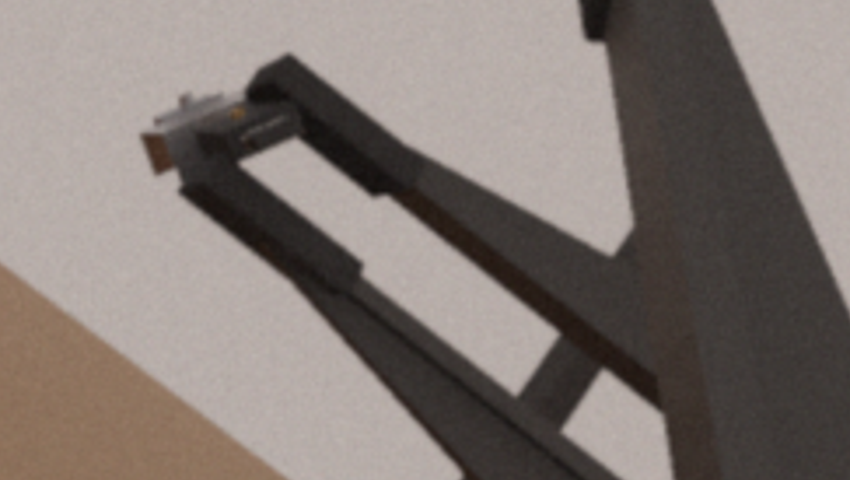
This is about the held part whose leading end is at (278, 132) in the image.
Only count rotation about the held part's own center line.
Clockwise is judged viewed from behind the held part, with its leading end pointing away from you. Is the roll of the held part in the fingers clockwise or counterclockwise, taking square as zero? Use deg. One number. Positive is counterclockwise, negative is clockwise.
31
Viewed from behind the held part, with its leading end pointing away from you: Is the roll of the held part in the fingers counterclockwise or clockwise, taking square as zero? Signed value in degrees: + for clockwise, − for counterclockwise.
-31
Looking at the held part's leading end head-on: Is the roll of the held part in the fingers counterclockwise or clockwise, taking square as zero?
clockwise
